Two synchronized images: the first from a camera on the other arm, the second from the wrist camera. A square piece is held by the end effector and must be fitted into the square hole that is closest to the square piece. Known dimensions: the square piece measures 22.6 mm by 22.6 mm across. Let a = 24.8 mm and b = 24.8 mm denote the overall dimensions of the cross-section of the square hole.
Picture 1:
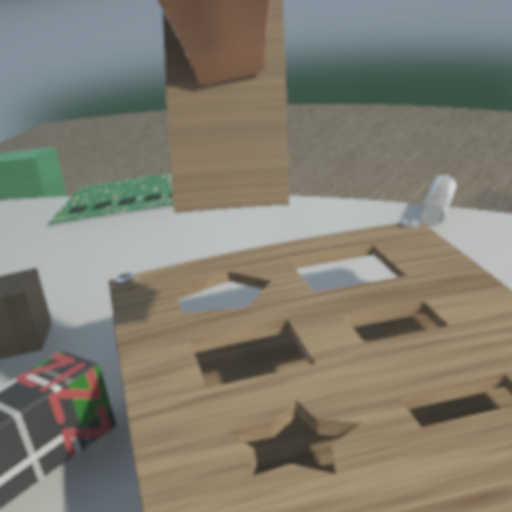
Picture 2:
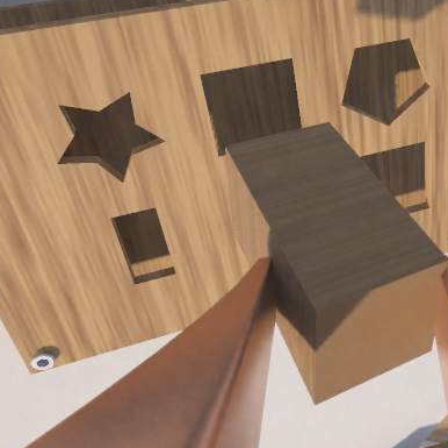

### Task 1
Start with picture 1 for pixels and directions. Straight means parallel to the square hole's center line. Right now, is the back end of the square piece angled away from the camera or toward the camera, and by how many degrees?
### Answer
Away from the camera, 10 degrees
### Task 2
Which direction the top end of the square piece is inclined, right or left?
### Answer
It is inclined to the right.
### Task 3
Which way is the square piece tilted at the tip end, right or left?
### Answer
Left
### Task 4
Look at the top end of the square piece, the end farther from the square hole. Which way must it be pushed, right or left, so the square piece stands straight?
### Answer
Left
